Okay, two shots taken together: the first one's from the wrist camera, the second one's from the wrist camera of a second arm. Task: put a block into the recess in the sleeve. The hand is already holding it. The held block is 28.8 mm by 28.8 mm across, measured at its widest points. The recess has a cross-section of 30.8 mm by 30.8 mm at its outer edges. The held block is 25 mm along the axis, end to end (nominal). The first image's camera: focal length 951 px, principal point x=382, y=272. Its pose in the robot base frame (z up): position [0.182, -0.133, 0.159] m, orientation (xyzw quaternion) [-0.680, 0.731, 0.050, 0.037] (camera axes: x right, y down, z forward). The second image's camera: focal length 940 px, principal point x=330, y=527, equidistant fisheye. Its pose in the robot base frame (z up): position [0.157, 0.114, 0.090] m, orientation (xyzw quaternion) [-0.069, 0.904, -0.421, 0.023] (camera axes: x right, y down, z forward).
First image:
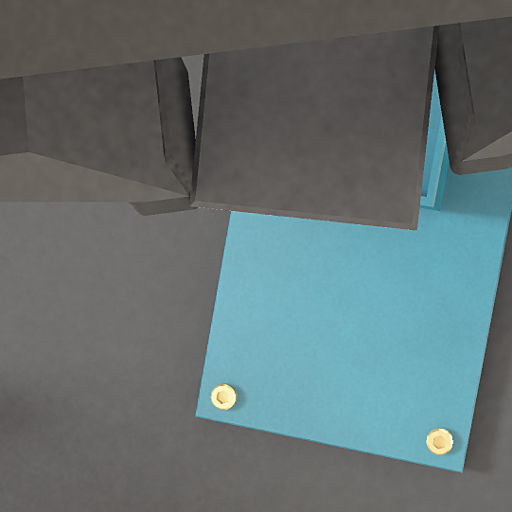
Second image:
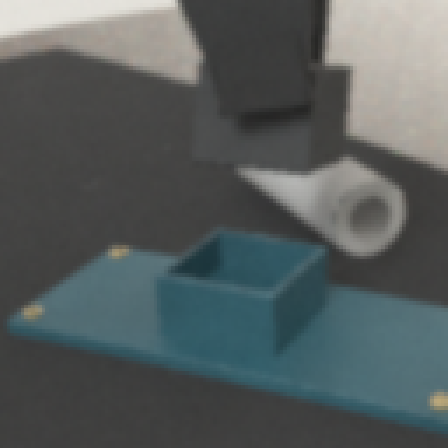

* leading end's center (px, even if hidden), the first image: x=318, y=124
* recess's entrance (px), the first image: x=358, y=97
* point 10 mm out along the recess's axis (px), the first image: x=349, y=88
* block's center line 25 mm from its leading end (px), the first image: x=315, y=103
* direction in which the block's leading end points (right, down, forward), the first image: [-0.05, -0.05, 1.00]
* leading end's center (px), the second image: x=271, y=162
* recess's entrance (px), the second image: x=243, y=259
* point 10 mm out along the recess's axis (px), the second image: x=242, y=224
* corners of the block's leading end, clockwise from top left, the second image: x=197, y=164, x=242, y=151, x=340, y=162, x=304, y=176
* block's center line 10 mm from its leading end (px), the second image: x=274, y=123
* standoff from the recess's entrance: 28.3 mm
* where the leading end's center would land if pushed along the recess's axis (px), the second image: x=272, y=265
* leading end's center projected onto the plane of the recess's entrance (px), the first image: x=348, y=145
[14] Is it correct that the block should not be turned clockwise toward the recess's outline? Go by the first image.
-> No
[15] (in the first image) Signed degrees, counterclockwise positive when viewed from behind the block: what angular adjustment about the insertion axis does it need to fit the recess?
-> -4.3
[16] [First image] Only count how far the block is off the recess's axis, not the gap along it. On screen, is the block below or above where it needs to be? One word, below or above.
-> below
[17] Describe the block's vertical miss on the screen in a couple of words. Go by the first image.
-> Too far down
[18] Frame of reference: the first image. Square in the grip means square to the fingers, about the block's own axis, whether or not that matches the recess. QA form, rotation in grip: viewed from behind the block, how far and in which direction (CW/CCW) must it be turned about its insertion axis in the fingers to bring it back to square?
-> 13.5° CCW
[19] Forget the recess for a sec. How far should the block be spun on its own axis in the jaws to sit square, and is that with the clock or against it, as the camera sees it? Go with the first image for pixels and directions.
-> 13.5 degrees against the clock
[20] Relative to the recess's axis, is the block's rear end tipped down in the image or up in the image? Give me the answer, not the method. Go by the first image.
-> down
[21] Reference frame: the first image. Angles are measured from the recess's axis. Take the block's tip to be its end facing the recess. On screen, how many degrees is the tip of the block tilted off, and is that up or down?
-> 1.7°, up
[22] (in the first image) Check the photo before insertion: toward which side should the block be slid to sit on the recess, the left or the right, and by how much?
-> The right, 1.9 mm
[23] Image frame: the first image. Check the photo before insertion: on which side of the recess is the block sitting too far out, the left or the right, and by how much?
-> The left, 1.9 mm
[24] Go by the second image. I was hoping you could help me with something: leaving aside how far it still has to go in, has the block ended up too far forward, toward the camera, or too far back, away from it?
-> forward
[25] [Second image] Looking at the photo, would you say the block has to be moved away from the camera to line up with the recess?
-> Yes
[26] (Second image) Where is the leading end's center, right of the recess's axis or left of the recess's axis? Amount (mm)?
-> right, 7.6 mm
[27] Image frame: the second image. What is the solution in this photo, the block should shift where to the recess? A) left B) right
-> A
